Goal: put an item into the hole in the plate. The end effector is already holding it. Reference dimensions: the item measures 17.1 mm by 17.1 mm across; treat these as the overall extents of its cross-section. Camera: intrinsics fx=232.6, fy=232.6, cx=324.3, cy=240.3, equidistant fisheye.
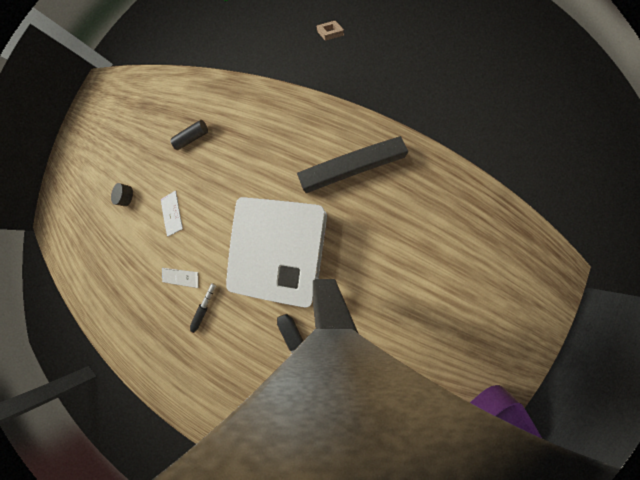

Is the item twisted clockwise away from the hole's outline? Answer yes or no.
No
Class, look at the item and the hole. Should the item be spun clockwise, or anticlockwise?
clockwise
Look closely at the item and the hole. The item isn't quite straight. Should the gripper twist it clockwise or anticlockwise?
clockwise
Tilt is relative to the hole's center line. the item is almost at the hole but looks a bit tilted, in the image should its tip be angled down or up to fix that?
its tip should be angled down.
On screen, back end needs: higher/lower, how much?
Higher, 9.4°
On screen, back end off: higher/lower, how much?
Lower, 9.4°
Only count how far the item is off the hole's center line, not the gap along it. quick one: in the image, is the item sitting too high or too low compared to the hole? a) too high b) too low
b
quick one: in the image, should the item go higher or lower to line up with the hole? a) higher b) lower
a
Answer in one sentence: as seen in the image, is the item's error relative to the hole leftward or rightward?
Its error is rightward.
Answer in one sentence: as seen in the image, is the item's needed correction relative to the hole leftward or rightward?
Its needed correction is leftward.
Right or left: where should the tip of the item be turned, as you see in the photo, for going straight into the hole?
right
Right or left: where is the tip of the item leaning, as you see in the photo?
left
